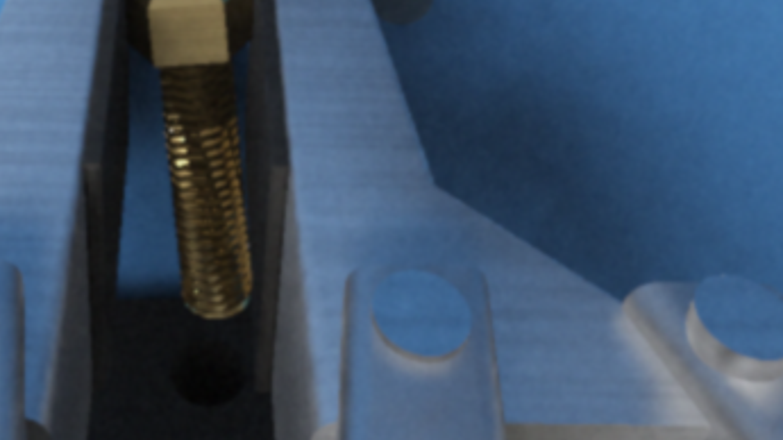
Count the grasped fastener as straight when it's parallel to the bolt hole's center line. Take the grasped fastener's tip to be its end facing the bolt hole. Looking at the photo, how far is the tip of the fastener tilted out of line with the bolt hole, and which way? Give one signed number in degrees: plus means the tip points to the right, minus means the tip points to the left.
3.3°
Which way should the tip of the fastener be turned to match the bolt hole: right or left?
Left
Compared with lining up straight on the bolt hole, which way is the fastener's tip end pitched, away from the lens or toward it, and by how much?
Toward the lens, 6.7°
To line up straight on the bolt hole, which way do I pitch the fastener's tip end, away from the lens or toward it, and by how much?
Away from the lens, 6.7°
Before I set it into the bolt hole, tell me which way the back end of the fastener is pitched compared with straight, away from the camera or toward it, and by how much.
Away from the camera by 6.7°
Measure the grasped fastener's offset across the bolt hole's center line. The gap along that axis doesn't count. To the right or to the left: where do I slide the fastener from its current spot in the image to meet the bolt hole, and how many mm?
To the left, 0.9 mm
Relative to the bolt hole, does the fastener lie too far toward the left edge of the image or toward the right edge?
It lies too far toward the right edge.
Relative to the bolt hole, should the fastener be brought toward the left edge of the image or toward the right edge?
It should be brought toward the left edge.
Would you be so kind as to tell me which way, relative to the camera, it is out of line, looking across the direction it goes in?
Away from the camera
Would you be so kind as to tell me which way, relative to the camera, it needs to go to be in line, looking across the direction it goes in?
Toward the camera
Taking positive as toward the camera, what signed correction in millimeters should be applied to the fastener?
+0.9 mm
